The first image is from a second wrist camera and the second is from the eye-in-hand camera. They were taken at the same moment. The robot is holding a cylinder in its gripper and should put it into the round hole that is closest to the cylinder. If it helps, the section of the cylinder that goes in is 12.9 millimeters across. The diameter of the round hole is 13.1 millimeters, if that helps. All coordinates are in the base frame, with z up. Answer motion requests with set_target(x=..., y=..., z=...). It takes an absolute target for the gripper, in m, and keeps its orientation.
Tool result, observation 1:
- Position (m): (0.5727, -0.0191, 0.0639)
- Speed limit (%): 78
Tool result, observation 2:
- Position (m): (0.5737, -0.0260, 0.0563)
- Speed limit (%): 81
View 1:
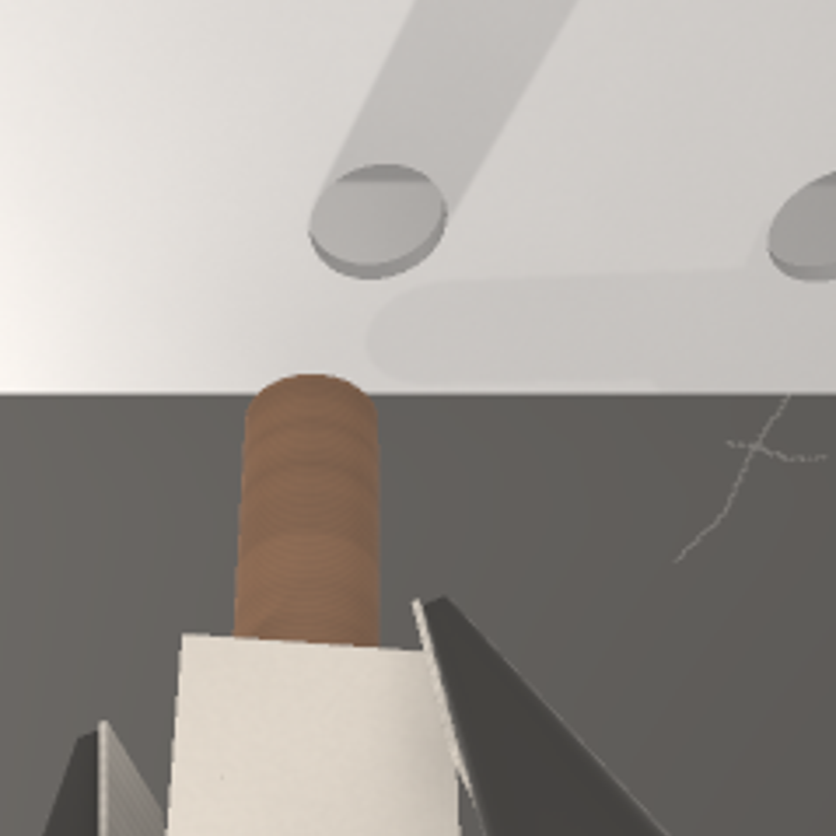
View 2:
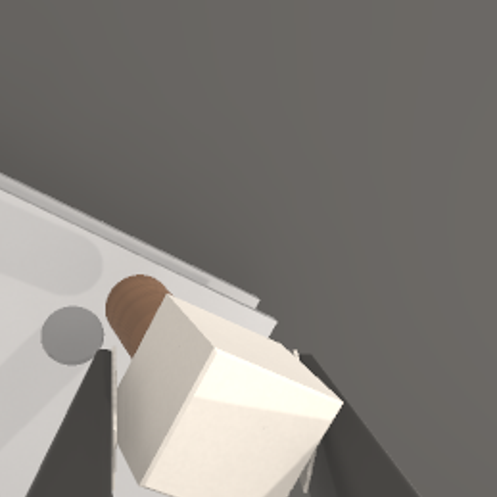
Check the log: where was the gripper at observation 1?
(0.5727, -0.0191, 0.0639)

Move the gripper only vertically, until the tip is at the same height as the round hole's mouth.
set_target(x=0.5737, y=-0.0260, z=0.0443)

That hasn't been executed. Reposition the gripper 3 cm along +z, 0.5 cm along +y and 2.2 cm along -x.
set_target(x=0.5517, y=-0.0210, z=0.0863)
